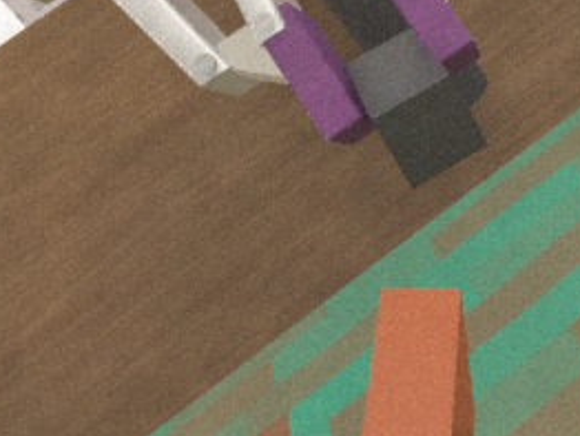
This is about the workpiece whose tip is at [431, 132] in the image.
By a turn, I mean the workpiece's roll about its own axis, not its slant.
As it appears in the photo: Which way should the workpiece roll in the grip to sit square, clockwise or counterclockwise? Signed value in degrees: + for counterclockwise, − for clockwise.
6
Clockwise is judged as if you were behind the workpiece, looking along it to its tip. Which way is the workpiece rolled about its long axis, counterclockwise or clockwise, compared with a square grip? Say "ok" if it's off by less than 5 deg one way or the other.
counterclockwise
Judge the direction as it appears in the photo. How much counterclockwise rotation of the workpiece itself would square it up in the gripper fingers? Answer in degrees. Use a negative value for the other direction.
6
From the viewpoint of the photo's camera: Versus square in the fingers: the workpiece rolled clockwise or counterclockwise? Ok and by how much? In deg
6 deg clockwise
